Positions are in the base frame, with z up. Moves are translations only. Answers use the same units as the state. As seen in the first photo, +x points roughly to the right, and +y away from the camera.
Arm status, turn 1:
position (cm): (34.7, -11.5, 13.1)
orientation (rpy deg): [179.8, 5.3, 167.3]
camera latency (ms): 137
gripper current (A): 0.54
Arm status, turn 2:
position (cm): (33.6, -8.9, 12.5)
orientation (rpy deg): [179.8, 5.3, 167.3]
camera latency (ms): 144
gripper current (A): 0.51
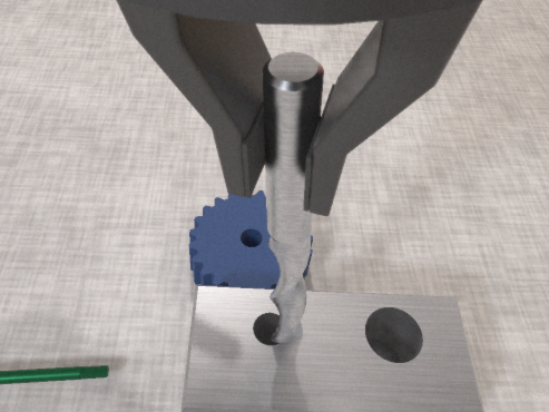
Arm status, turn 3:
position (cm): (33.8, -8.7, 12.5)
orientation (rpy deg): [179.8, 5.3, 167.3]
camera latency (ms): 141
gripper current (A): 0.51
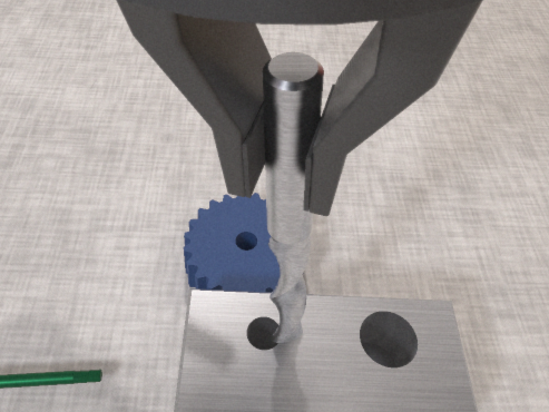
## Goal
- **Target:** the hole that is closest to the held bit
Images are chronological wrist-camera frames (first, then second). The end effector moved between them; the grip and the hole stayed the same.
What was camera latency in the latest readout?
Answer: 141 ms
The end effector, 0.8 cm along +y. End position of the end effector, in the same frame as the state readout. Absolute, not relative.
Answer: (33.8, -7.9, 12.5)
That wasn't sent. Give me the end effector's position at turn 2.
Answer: (33.6, -8.9, 12.5)
